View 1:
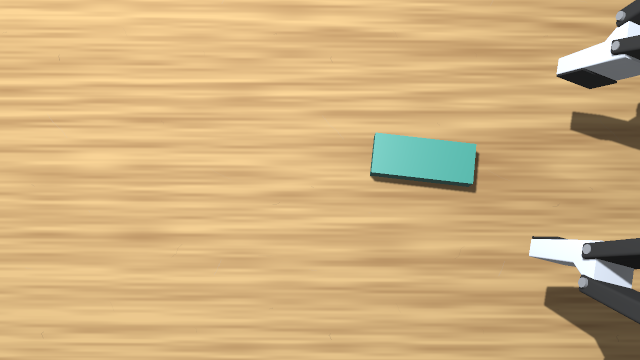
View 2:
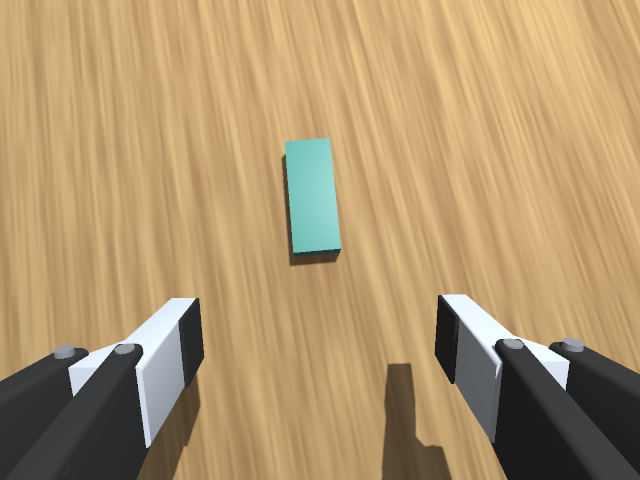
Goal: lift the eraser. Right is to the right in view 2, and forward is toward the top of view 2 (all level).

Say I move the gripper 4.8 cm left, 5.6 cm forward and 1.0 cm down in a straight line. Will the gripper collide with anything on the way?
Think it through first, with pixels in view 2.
Path of the gripper's tip: (319, 326) to (202, 186)
Height above the table: 5.8 cm to 4.8 cm
Nothing is in the way.
Answer: No.
